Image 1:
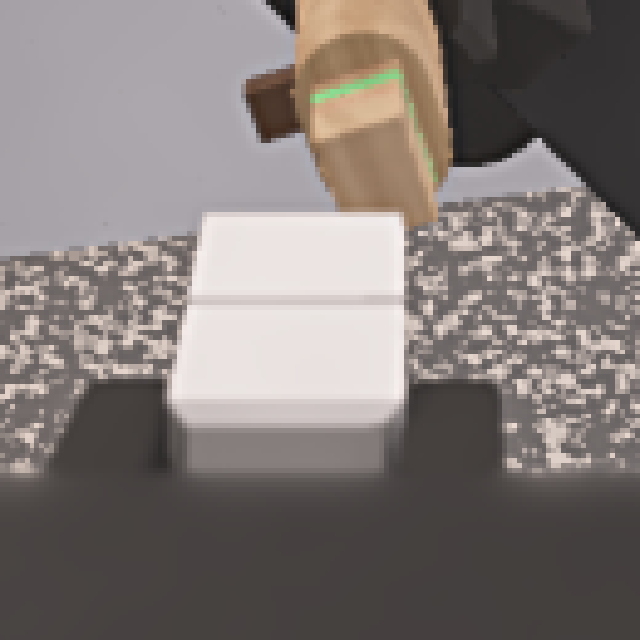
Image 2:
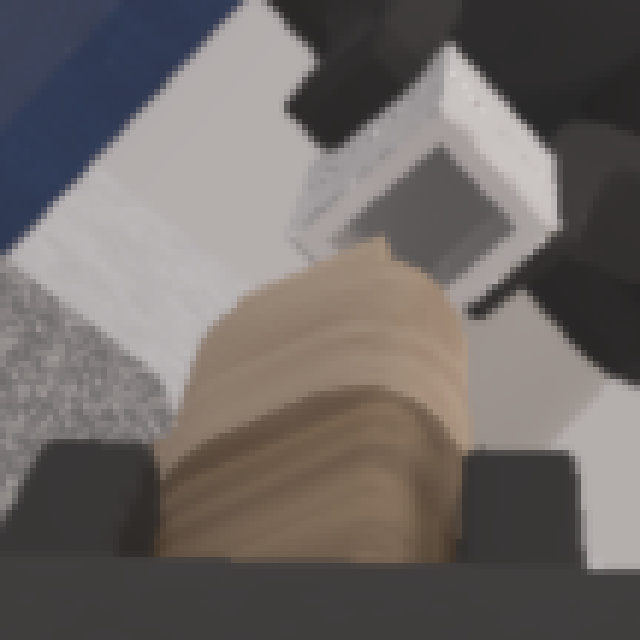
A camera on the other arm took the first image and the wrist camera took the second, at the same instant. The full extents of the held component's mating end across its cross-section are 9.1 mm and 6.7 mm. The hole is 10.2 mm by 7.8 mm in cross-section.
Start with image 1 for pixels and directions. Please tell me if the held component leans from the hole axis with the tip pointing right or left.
right

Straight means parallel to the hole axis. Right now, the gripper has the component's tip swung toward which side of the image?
Right

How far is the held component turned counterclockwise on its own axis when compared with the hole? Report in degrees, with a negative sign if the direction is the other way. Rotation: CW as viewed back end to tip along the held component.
-17
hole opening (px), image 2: (422, 234)

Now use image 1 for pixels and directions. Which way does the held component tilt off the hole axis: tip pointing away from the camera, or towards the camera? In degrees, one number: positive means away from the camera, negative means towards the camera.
1
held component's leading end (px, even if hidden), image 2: (334, 314)
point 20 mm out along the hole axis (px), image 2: (412, 313)
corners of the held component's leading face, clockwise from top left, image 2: (244, 295), (379, 236), (425, 333), (290, 392)

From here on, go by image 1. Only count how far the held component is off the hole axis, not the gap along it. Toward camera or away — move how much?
2 mm toward the camera.

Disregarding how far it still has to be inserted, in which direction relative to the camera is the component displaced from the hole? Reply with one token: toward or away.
away
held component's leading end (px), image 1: (375, 181)

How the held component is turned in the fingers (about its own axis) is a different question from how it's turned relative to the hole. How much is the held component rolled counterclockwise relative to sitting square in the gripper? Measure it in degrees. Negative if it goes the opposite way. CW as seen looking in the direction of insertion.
25
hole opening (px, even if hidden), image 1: (306, 317)
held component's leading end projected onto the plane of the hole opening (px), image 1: (371, 349)
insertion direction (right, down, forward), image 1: [0.02, 0.34, -0.94]
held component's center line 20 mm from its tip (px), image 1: (371, 79)

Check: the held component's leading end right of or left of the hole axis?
right

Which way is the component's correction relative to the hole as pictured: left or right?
Left
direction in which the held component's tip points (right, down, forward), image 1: [0.04, 0.35, -0.93]
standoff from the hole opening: 26 mm
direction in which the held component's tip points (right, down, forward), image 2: [0.01, -0.16, 0.99]
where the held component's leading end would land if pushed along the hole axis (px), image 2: (358, 212)

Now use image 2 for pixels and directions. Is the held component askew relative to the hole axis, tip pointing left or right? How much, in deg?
1° left
